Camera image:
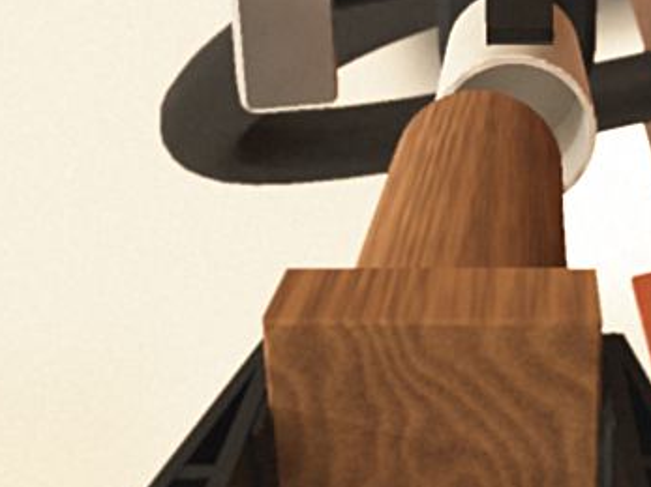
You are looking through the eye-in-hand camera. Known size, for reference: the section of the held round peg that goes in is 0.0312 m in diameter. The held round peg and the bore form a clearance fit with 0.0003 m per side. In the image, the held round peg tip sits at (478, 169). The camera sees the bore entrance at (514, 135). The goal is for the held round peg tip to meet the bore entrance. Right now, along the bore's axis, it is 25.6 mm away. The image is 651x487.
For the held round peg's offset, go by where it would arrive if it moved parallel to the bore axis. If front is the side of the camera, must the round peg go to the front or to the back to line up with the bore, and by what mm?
To the back, 2.3 mm.

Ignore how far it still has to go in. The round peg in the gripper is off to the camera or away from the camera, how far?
To the camera, 2.3 mm.

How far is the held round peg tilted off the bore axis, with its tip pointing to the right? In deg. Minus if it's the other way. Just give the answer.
1

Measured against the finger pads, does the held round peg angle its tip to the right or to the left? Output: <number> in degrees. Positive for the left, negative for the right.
-2

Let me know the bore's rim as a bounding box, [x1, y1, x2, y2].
[439, 64, 588, 204]

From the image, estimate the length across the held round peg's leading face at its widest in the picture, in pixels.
167 px

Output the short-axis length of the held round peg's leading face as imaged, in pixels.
154 px

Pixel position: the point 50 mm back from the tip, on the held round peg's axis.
(460, 298)

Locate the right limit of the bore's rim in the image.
(589, 138)

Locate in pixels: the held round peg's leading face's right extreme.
(562, 172)

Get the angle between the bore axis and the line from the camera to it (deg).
20°

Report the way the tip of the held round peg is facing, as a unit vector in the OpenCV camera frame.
[-0.01, -0.31, 0.95]

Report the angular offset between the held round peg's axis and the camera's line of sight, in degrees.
22°

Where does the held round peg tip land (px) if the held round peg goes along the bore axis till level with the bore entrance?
(482, 124)
